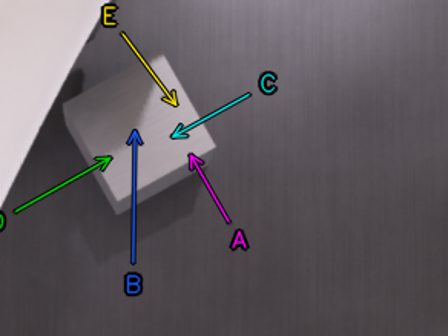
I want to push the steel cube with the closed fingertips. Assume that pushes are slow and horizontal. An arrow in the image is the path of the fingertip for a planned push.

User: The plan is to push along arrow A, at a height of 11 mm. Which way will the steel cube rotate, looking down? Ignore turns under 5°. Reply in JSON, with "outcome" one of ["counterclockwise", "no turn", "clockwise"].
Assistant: {"outcome": "counterclockwise"}

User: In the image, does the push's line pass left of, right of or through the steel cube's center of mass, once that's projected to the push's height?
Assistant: Right of it

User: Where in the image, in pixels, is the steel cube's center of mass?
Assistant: (138, 135)

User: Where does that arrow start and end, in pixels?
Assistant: From (228, 222) to (190, 155)
